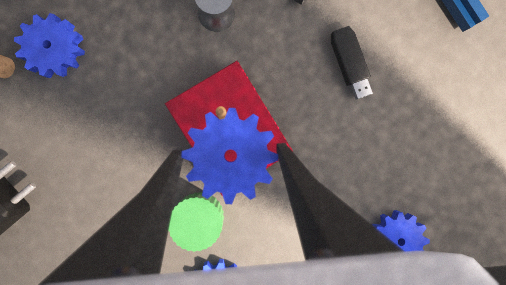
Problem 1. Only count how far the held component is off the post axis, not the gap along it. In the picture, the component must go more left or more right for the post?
More left
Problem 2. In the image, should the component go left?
Yes
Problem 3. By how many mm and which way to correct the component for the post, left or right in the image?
5.1 mm left
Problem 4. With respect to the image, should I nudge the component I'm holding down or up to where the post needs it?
up
